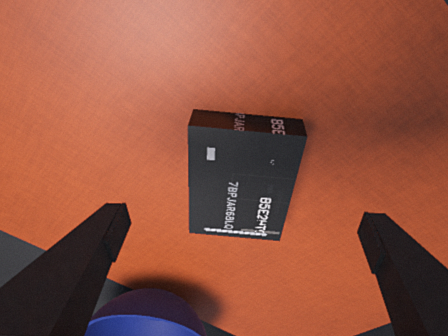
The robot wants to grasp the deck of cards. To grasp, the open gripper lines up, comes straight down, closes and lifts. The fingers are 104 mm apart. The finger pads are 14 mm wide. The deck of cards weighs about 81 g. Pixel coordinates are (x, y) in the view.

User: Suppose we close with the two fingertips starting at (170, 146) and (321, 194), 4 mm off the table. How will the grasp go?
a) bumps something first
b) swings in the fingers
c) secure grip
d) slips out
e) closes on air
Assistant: c
